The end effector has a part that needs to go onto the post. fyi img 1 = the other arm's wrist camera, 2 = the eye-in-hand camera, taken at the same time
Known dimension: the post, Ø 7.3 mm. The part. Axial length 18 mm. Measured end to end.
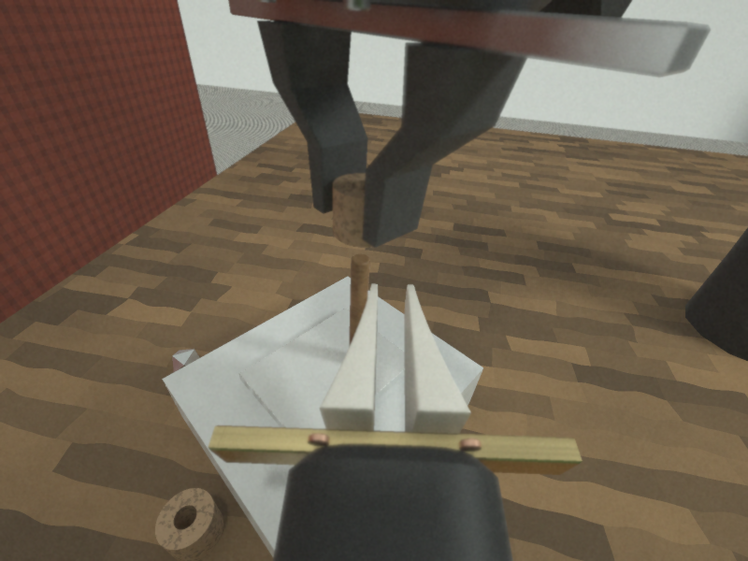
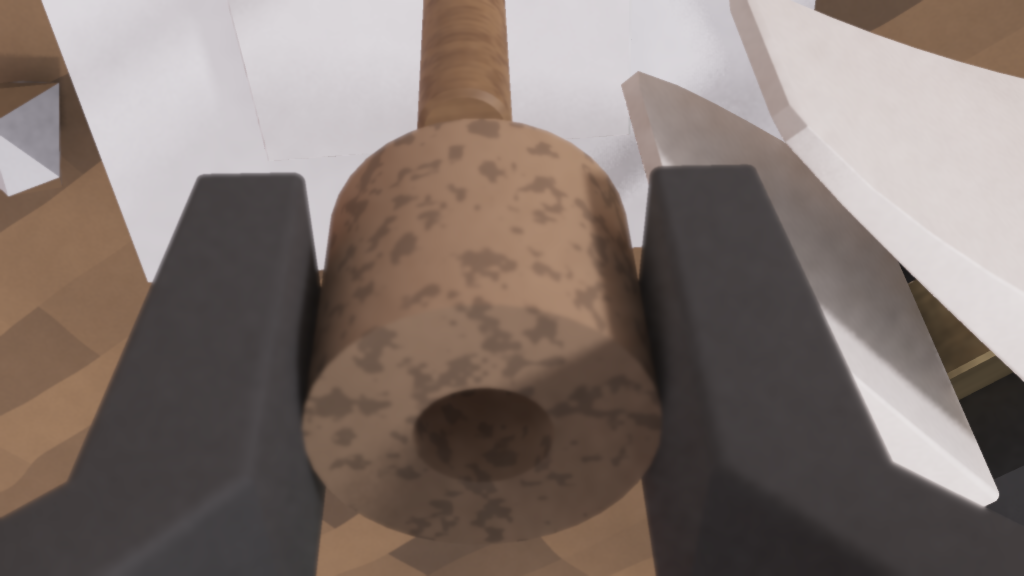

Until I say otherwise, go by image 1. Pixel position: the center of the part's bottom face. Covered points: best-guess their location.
[361, 232]
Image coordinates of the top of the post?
[360, 258]
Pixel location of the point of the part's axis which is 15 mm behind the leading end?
[364, 192]
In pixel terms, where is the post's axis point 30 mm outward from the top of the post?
[363, 183]
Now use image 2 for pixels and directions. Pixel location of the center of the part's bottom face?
[479, 242]
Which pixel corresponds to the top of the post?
[465, 132]
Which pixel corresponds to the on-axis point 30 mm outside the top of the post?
[466, 434]
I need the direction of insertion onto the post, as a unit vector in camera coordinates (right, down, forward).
[-0.03, -0.67, 0.74]
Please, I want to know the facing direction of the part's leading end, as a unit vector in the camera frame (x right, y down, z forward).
[-0.04, -0.66, 0.75]
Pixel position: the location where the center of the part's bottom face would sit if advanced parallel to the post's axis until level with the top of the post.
[477, 140]
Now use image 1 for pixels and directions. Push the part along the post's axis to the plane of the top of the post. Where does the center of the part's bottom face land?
[360, 260]
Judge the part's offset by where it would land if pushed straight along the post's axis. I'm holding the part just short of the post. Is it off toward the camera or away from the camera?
It's off toward the camera.
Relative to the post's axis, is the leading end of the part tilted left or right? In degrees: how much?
Left, 1 degree
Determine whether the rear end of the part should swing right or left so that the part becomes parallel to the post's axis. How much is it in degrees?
Left, 1 degree
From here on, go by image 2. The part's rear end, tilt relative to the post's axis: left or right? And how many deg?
0 degrees
